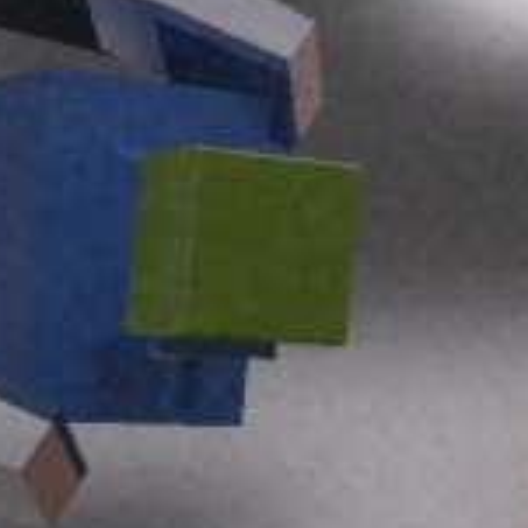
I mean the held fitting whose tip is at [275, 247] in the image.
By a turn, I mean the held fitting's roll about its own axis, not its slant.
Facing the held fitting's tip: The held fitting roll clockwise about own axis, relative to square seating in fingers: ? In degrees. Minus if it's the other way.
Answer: -30.9
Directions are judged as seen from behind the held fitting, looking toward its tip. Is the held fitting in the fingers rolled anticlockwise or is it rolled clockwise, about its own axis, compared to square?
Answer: Clockwise
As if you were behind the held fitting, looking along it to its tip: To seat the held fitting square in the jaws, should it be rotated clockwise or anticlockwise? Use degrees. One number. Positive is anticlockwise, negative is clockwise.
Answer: 30.9
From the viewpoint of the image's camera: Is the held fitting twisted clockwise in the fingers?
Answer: No
